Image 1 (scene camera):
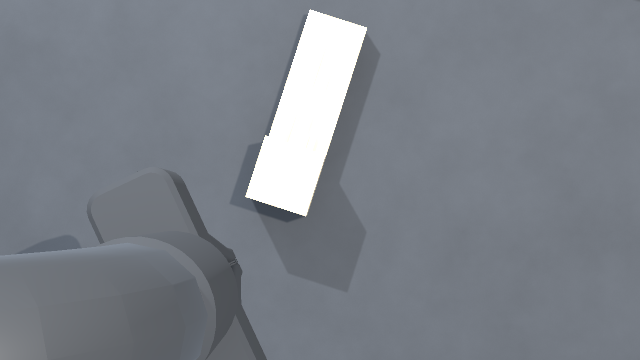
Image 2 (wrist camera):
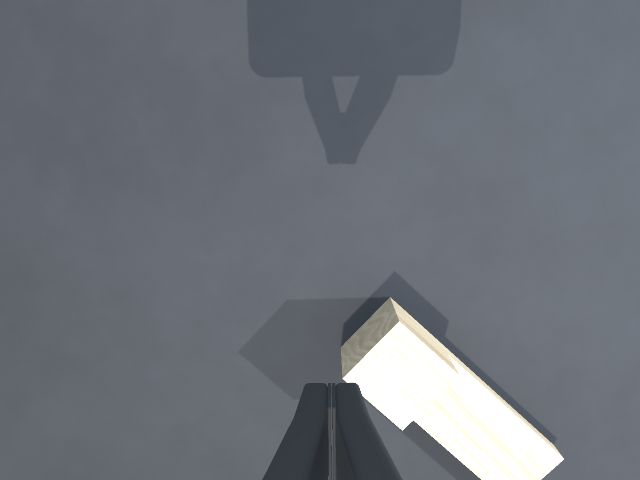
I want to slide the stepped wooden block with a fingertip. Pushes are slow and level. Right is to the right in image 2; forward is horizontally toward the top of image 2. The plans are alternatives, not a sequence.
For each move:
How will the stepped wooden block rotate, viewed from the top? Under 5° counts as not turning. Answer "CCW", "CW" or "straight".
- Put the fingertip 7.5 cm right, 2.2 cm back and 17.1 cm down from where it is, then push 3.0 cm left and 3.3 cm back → CCW
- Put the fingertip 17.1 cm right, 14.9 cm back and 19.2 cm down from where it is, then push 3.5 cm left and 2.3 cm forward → straight
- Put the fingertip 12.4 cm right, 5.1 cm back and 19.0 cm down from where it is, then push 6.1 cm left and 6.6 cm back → CW
